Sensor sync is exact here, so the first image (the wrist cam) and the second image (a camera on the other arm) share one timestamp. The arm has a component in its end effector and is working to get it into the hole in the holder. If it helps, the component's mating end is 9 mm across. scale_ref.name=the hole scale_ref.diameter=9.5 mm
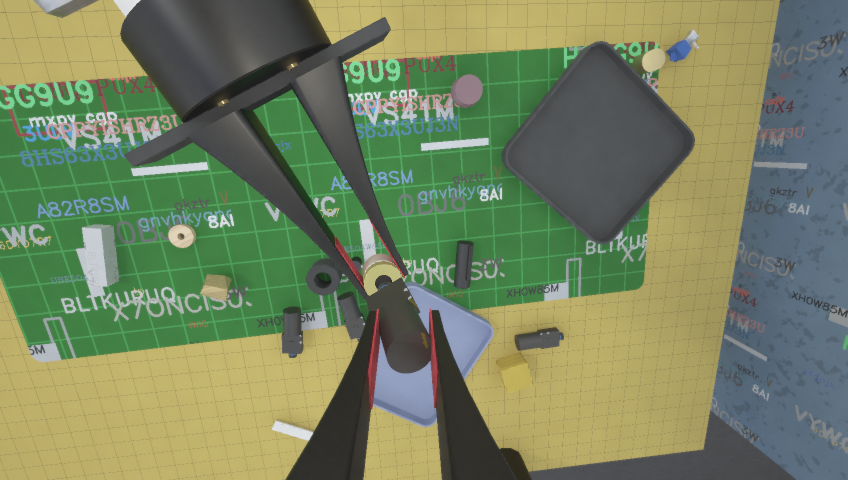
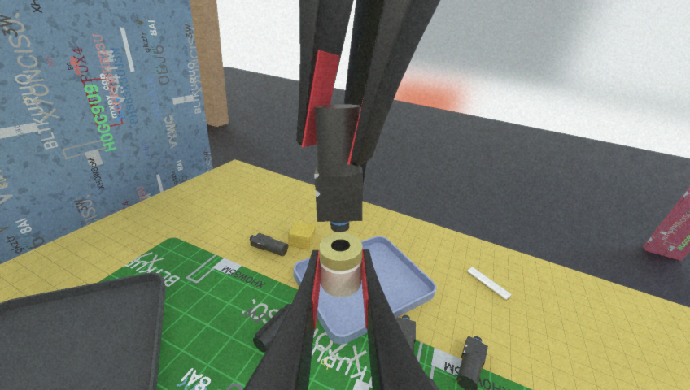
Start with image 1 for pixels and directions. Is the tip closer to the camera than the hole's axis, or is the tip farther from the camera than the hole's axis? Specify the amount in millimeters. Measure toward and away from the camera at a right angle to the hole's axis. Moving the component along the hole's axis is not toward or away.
0.1 mm farther
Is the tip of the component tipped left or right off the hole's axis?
left
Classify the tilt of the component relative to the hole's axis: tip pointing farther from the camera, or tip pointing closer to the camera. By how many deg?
8° closer
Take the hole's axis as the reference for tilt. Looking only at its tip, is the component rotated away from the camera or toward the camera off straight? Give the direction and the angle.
Toward the camera, 8°
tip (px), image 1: (385, 289)
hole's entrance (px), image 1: (383, 283)
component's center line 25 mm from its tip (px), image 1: (395, 313)
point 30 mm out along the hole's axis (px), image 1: (389, 303)
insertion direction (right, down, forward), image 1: [-0.20, -0.20, 0.96]
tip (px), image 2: (340, 227)
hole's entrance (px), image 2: (340, 245)
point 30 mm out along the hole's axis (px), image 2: (339, 191)
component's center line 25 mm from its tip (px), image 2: (338, 178)
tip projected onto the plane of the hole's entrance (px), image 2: (340, 245)
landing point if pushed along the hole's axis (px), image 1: (383, 283)
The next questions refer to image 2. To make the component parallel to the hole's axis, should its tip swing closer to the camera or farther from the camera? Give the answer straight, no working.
farther
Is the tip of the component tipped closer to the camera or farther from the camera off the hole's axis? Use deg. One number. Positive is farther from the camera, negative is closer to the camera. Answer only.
-8
